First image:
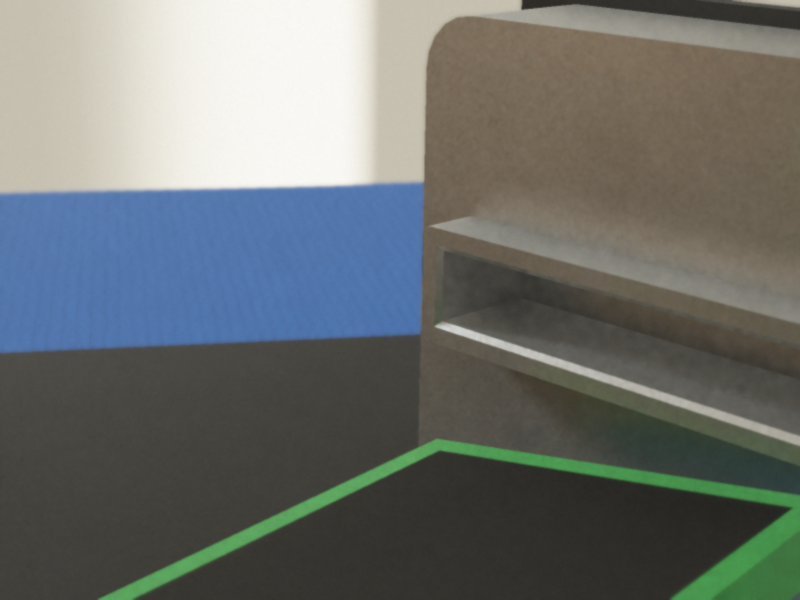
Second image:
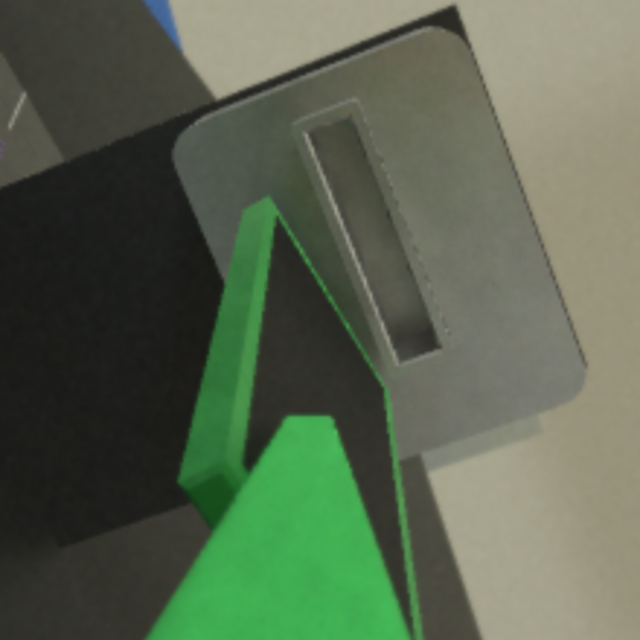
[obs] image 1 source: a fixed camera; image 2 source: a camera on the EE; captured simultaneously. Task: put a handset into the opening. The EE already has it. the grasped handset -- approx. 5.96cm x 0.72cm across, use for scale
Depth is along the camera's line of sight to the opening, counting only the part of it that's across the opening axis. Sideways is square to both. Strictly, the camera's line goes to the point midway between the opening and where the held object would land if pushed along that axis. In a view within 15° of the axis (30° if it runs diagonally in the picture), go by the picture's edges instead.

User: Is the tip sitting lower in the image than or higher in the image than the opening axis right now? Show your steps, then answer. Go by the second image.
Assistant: Tip at [318, 301], opening at [374, 244]
Gap along the axis ≈ 5.4 mm
Pushed straight in, it lands at [319, 295]
Its miss has a component of 52.4 px down in the image
Scale that way ≈ 3.86 px/mm
Offset = 52.4 / 3.86 = 13.6 mm
Final answer: Lower
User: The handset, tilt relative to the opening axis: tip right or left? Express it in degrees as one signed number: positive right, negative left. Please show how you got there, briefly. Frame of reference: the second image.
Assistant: Tip at [318, 301]
50 mm back along its center line: [317, 396]
If it were straight, that would be at [307, 373]
The difference has a component of 10.4 px right
At about 4.99 px/mm, that's 10.4 / 4.99 = 2.1 mm
Its rear end leans asin(2.1 / 50) = 2° that way, so its tip points left
Final answer: -2
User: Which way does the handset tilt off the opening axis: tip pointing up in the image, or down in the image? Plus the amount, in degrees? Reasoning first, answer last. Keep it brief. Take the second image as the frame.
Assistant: Tip at [318, 301]
50 mm back along its center line: [317, 396]
If it were straight, that would be at [307, 373]
The difference has a component of 23.4 px down in the image
At about 4.71 px/mm, that's 23.4 / 4.71 = 5.0 mm
Its rear end leans asin(5.0 / 50) = 6° that way, so its tip points up in the image
Final answer: 6 degrees up
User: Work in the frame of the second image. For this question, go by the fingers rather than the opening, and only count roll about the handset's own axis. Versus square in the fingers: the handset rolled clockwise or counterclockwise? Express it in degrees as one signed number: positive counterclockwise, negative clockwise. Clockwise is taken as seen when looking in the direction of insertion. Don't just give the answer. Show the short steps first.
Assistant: Across its tip, its midline runs from [309, 306] to [327, 296]
Square in the fingers, that would run from [307, 301] to [328, 301]
So it's rolled about 30° counterclockwise
Final answer: 30
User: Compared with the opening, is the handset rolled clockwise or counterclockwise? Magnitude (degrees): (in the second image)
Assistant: 8 degrees counterclockwise
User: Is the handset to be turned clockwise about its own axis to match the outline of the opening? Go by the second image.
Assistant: Yes
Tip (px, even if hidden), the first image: [623, 490]
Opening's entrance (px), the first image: [611, 339]
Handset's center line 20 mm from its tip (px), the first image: [537, 543]
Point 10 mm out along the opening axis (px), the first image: [562, 356]
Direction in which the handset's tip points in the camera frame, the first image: [0.63, -0.22, 0.74]
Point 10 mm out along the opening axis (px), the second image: [375, 253]
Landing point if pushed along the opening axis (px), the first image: [648, 479]
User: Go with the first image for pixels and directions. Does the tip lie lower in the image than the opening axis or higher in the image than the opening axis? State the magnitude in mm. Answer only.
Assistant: 18.9 mm lower
